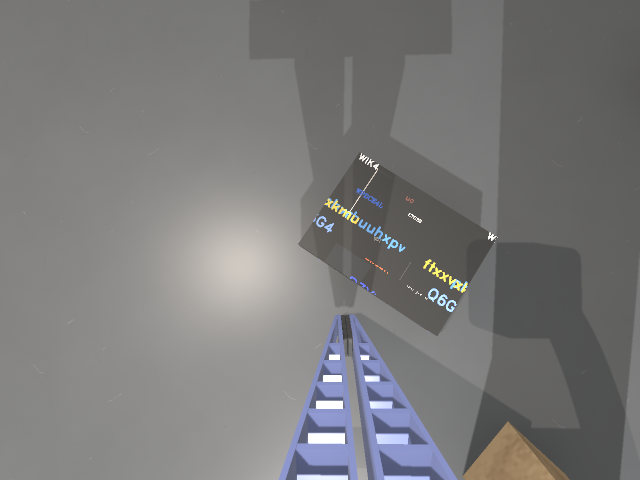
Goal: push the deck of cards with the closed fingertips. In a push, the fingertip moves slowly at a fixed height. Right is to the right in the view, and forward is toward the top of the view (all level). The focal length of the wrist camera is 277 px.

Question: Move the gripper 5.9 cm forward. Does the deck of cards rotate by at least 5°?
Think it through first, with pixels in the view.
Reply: The push goes from (344, 323) to (343, 224).
In the view, it goes mostly up.
The center of mass is at (393, 242).
The push's line passes left of the center of mass.
Pushing up, left of the center of mass, turns it clockwise.
Answer: Yes.
